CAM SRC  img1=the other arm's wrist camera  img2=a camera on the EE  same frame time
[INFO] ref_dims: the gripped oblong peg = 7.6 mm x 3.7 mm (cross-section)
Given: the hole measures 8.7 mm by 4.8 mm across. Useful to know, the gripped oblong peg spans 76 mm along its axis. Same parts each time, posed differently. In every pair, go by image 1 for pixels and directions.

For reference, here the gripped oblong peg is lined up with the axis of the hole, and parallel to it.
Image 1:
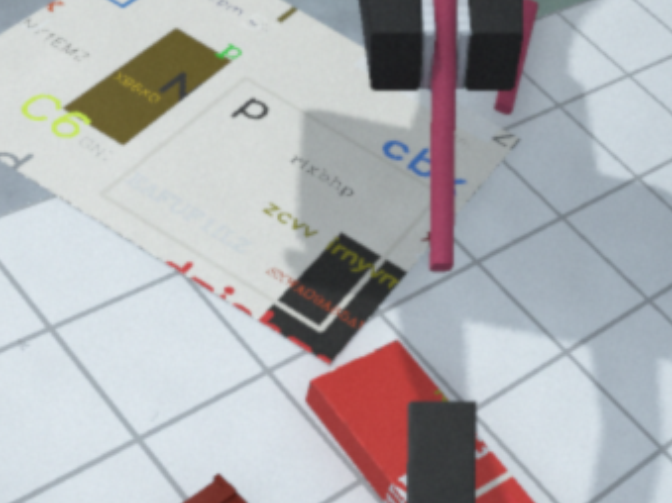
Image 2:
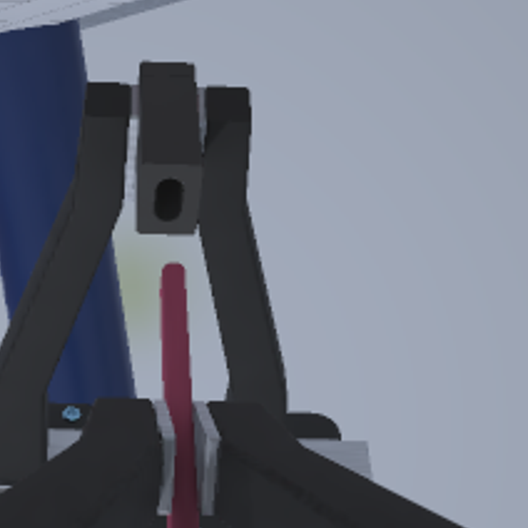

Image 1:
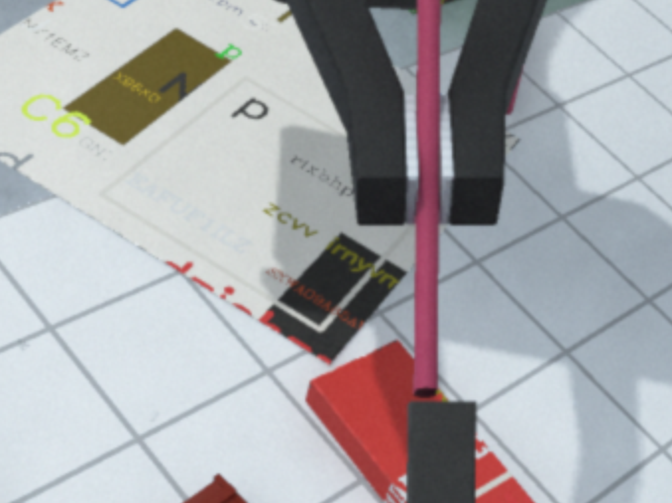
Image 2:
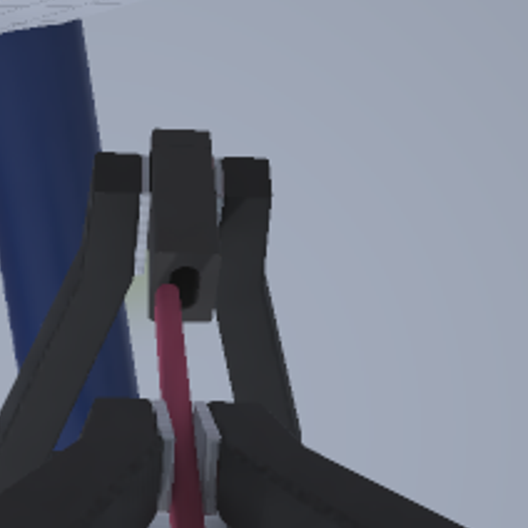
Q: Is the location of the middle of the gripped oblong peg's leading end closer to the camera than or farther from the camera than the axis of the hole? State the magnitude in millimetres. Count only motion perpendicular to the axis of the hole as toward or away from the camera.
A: Closer, 2.2 mm
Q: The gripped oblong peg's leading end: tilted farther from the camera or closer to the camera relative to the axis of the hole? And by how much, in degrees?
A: Closer, 10°
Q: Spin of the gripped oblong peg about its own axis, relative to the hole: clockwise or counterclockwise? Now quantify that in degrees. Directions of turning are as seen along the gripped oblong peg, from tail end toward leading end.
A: 0°
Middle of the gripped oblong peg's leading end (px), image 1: (425, 392)
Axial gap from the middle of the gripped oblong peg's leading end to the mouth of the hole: 1.6 mm

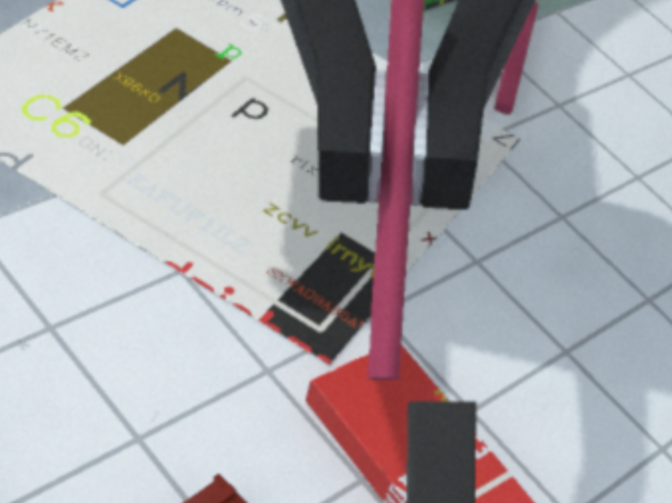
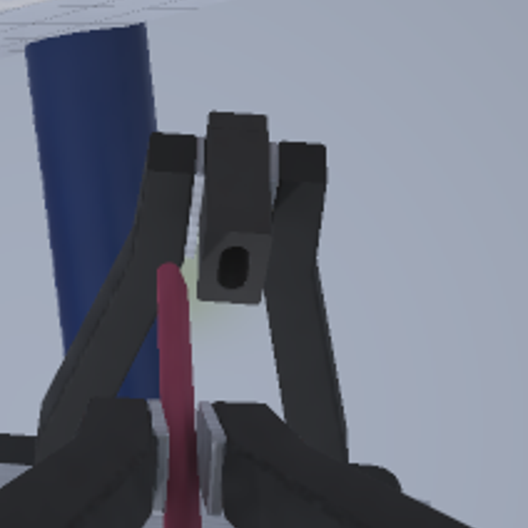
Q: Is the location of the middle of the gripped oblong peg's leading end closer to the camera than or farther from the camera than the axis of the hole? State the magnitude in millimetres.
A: Closer, 0.8 mm
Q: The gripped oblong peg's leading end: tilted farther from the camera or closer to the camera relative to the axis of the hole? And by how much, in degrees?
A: Closer, 1°
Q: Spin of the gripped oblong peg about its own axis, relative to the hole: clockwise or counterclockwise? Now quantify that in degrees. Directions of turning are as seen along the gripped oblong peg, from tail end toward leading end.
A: Counterclockwise, 23°
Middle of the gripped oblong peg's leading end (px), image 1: (383, 378)
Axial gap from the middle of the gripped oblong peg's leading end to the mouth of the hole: 4.1 mm
